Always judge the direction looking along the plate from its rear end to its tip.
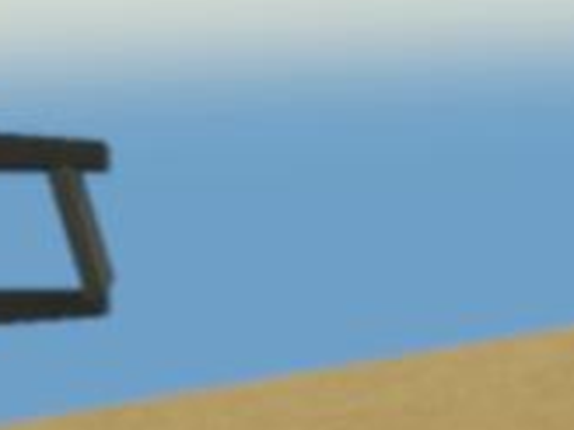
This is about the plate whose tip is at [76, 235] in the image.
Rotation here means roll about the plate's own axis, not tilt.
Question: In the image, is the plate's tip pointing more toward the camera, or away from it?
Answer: Toward

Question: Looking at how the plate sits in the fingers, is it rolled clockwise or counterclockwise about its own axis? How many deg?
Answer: Clockwise, 18 degrees

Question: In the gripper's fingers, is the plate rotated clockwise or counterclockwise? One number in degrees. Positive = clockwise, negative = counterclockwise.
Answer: 18
